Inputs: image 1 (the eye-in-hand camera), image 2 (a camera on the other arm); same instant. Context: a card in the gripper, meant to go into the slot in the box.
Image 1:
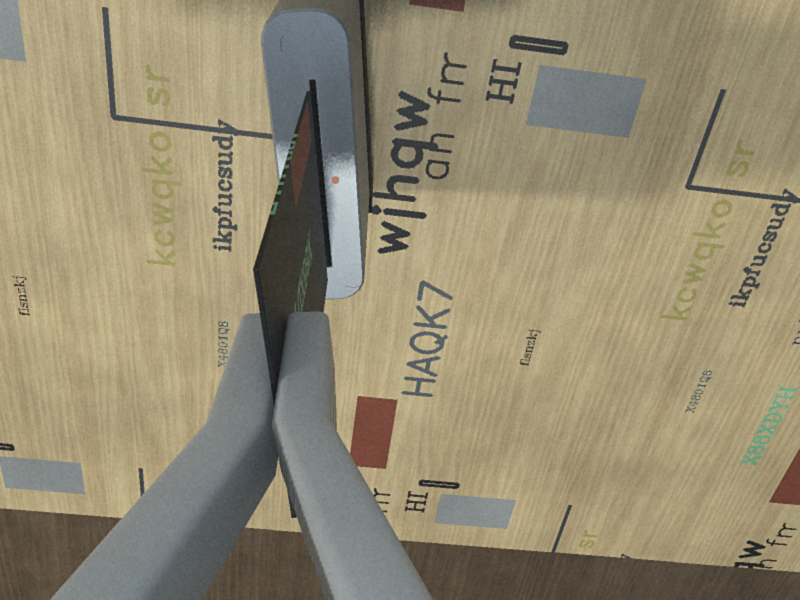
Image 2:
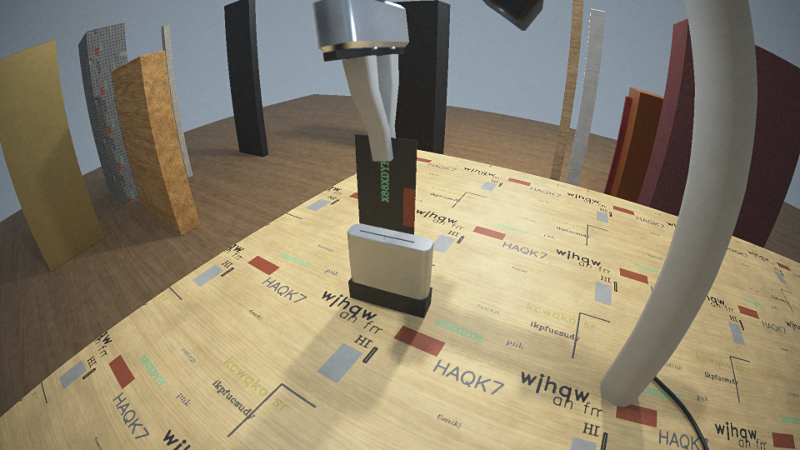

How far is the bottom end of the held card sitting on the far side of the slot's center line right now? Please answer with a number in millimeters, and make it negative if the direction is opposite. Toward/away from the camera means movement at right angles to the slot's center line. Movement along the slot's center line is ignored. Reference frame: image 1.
0.1

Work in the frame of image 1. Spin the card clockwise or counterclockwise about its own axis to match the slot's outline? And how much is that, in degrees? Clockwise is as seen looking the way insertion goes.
0 degrees
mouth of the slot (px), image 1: (321, 180)
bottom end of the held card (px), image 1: (318, 192)
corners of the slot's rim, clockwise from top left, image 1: (309, 83), (315, 82), (331, 264), (326, 265)
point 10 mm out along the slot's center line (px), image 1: (318, 196)
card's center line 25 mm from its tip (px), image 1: (309, 237)
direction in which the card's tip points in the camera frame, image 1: [-0.01, -0.54, 0.84]
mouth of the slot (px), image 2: (386, 236)
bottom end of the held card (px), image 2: (386, 228)
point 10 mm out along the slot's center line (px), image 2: (385, 226)
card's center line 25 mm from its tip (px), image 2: (385, 204)
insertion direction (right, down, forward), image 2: [-0.01, 0.86, 0.51]
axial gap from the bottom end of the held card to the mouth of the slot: 7.7 mm
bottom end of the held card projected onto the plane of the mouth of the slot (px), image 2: (386, 236)
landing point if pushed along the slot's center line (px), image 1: (320, 180)
